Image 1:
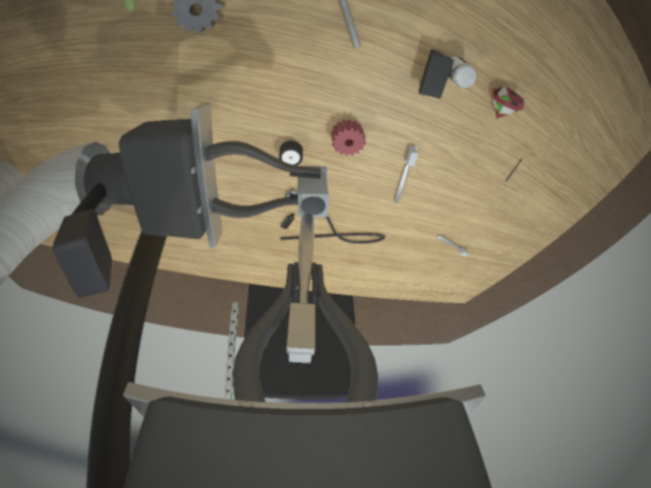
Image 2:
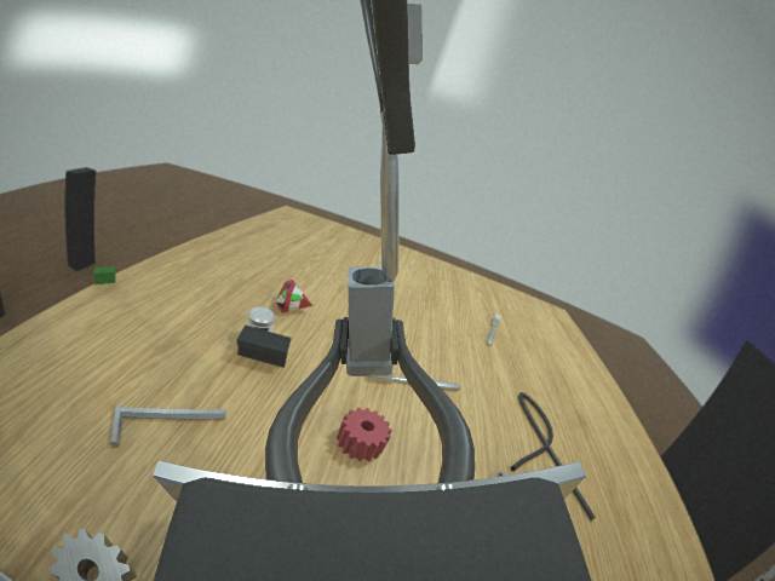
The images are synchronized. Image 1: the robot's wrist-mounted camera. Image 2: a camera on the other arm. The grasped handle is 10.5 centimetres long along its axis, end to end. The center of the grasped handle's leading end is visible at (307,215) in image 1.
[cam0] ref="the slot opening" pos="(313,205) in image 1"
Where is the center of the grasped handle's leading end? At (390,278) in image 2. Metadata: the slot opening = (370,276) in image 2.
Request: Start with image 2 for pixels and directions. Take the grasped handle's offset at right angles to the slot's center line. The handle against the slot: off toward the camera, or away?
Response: toward the camera

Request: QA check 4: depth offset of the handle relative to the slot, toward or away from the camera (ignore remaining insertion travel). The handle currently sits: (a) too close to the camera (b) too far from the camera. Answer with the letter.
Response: a

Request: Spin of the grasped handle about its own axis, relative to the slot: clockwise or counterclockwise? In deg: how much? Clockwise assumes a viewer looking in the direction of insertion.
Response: 2° clockwise

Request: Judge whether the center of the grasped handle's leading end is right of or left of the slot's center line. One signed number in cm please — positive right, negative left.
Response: +0.81

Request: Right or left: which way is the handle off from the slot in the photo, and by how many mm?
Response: Right, 8.1 mm

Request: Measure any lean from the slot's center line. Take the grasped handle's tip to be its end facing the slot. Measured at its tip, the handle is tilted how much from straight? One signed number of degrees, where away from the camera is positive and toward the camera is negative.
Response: +2°

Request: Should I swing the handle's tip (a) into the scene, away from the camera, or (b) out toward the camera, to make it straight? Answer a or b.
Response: b

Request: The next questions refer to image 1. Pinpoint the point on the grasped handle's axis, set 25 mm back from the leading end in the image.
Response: (306,236)

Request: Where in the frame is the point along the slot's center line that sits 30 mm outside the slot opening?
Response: (314,233)

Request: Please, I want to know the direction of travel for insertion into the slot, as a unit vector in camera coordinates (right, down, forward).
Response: [-0.04, -0.63, 0.77]

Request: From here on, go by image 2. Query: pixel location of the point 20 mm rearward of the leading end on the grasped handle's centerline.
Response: (389,231)

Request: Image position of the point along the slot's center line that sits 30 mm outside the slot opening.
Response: (371,203)

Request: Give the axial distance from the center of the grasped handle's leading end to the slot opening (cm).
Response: 0.03

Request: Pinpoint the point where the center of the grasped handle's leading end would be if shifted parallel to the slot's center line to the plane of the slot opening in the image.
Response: (390,279)

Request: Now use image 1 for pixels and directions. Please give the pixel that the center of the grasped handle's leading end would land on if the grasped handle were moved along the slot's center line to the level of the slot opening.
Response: (307,215)
